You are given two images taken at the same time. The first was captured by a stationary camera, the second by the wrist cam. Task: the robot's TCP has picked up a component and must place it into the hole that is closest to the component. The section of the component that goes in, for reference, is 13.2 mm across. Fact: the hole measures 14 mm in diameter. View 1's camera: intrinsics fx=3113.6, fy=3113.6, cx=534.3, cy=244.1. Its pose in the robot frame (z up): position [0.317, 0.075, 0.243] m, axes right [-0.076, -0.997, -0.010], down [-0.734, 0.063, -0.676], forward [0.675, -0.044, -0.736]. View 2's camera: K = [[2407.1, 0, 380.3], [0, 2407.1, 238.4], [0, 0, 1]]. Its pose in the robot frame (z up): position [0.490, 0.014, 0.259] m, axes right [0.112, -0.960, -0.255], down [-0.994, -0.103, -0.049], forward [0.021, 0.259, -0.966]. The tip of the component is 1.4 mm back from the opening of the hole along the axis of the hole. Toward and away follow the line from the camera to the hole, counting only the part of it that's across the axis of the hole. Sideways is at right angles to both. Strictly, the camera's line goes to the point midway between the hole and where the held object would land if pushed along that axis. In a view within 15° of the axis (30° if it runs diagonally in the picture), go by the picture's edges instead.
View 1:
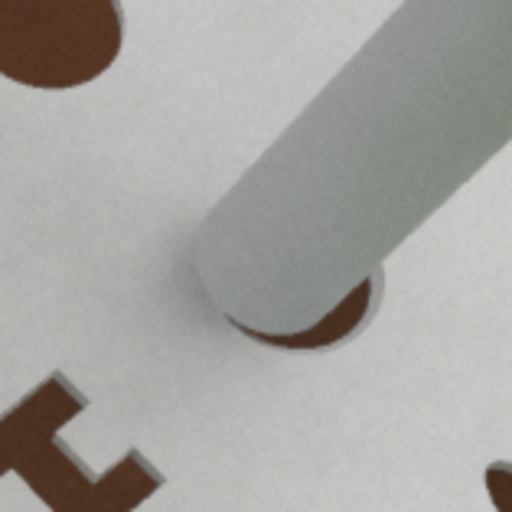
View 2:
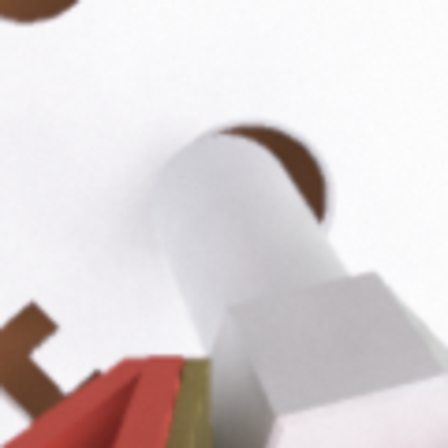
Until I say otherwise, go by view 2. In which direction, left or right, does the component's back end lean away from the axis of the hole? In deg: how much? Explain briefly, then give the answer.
Tip at (221, 204)
50 mm back along its center line: (310, 377)
If it were straight, that would be at (182, 374)
The difference has a component of 127.9 px right
At about 13.69 px/mm, that's 127.9 / 13.69 = 9.3 mm
Its back end leans asin(9.3 / 50) = 11° that way, so its tip points left
=> 11 degrees right

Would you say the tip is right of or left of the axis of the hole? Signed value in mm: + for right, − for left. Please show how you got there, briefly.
Tip at (221, 204), hole at (252, 199)
Gap along the axis ≈ 1.4 mm
Pushed straight in, it lands at (221, 200)
Its miss has a component of 30.6 px left
Scale that way ≈ 10.7 px/mm
Offset = 30.6 / 10.7 = 2.9 mm
=> -2.9

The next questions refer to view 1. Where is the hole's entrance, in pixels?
(296, 270)

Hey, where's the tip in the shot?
(267, 263)

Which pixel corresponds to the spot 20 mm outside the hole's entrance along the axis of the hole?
(353, 164)

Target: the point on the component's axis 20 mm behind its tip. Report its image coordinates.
(367, 162)

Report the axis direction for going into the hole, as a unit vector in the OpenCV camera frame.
[-0.30, 0.43, 0.85]

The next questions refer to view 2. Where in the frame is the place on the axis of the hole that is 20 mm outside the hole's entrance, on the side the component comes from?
(242, 257)

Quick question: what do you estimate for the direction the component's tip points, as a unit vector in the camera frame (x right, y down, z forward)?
[-0.19, -0.27, 0.94]

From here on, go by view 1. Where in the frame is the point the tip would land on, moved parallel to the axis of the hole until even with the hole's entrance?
(263, 270)

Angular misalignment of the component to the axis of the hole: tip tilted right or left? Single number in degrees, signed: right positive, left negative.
-10

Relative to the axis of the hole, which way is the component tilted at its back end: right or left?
Right
